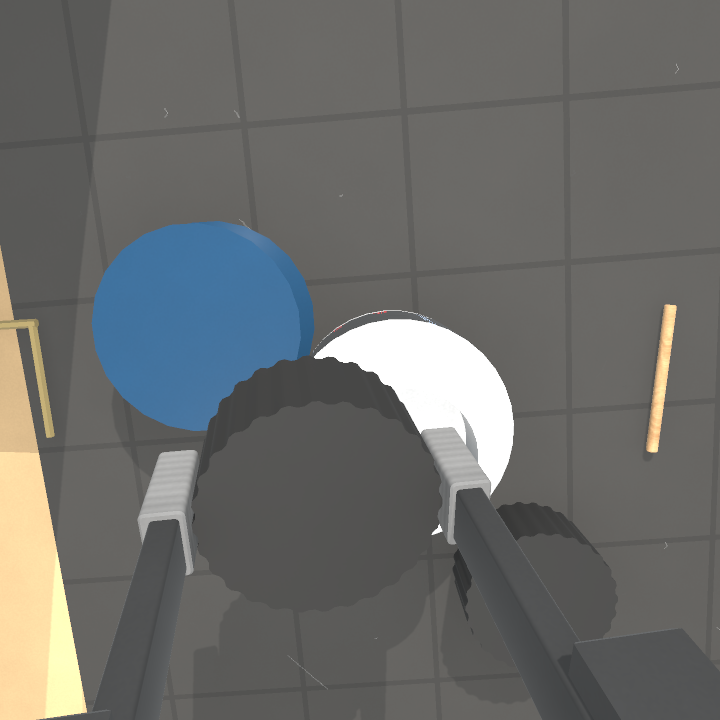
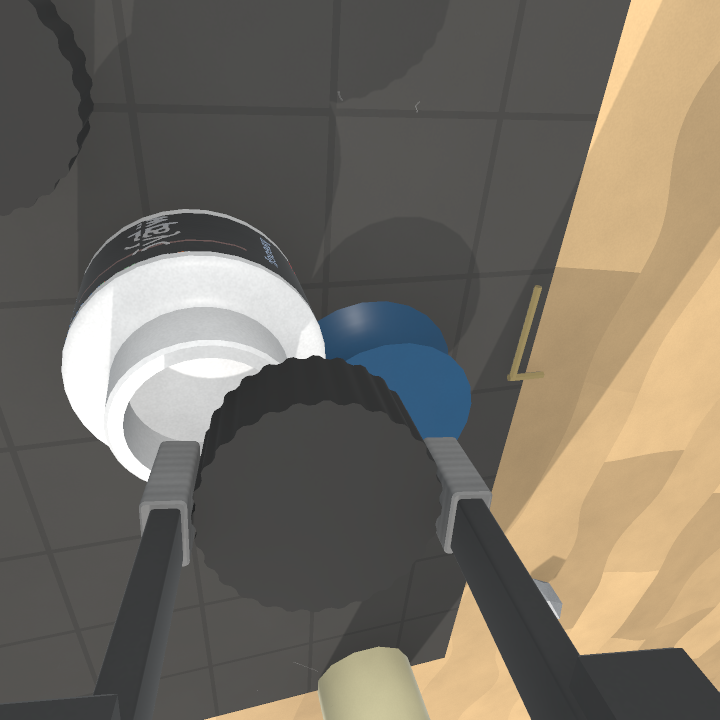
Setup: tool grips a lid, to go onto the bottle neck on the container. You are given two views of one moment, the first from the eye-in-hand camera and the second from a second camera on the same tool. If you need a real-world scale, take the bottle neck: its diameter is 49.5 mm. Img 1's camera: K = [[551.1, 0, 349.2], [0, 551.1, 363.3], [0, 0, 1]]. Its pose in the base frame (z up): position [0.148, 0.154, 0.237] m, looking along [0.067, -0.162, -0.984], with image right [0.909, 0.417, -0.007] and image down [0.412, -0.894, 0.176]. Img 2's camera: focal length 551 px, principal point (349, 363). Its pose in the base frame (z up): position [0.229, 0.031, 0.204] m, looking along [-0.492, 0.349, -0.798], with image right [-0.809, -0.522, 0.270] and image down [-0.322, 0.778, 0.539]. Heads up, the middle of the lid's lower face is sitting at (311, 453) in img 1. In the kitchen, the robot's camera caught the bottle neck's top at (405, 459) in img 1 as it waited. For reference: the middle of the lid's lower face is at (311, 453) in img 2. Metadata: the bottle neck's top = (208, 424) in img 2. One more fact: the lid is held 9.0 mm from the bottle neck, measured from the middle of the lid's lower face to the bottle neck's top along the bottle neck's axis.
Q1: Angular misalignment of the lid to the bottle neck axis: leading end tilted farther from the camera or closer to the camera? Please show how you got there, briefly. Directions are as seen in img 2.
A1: If it were straight, the lid would be seen about 44° from end-on
It's seen about 31° from end-on
Its back end leans 44 - 31 = 13° closer to the camera, so its leading end points farther from the camera
So: Farther
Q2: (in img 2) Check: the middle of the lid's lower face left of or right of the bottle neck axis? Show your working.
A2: Leading end at (311, 453), bottle neck at (208, 424)
Gap along the axis ≈ 9.0 mm
Pushed straight on, it lands at (304, 431)
Its miss has a component of 92.4 px right
Scale that way ≈ 3.82 px/mm
Offset = 92.4 / 3.82 = 24.2 mm
So: Right
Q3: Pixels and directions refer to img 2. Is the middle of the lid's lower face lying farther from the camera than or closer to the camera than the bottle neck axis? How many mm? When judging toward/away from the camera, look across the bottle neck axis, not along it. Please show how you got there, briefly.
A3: Img 2: leading end at (311, 453), bottle neck at (208, 424)
Img 1: leading end at (311, 453), bottle neck at (405, 459)
Let g be the gap along the axis, d the offset away from img 2's camera, and s the offset to the right in img 2
s ≈ 24.2 mm
In img 2 it looks 10.9 mm out along the axis: 0.63 g + 0.77 d - 0.1 s = 10.9
In img 1 it looks -7.5 mm out along the axis: 0.35 g - 0.93 d - 0.05 s = -7.5
Solving: g = 8.8 mm, d = 10.1 mm
So: Farther, 10.1 mm
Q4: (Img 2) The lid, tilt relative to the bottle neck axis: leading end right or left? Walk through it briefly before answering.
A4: Leading end at (311, 453)
20 mm back along its center line: (318, 498)
If it were straight, that would be at (329, 510)
The difference has a component of 9.2 px left
At about 4.33 px/mm, that's 9.2 / 4.33 = 2.1 mm
Its back end leans asin(2.1 / 20) = 6° that way, so its leading end points right
So: Right
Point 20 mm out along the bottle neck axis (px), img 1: (413, 487)
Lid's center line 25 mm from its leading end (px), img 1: (320, 511)
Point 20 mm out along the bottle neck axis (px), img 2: (213, 479)
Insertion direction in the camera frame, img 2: [-0.27, -0.54, 0.80]
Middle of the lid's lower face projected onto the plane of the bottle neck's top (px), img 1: (313, 442)
